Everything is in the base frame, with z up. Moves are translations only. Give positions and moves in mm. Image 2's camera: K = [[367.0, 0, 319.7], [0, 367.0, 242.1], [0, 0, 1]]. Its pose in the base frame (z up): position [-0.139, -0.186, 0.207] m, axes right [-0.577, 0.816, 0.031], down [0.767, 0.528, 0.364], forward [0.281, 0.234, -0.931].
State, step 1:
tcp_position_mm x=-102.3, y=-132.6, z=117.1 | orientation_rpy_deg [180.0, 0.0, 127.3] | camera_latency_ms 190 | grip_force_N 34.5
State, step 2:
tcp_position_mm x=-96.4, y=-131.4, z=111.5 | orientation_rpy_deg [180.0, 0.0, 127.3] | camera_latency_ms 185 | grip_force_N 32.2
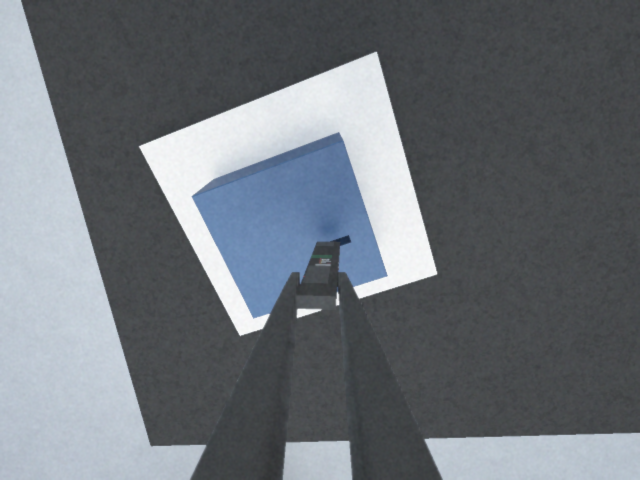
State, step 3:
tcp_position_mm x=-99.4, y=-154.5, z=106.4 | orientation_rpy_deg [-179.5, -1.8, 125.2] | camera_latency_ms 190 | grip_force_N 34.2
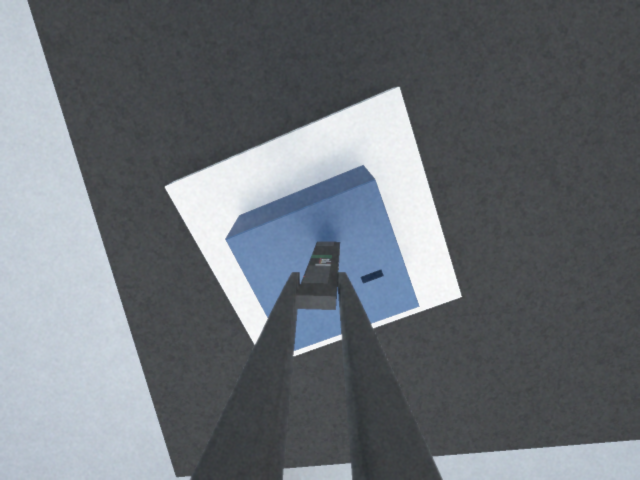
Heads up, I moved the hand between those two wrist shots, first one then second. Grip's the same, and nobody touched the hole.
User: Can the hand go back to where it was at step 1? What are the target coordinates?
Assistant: x=-102.3, y=-132.6, z=117.1
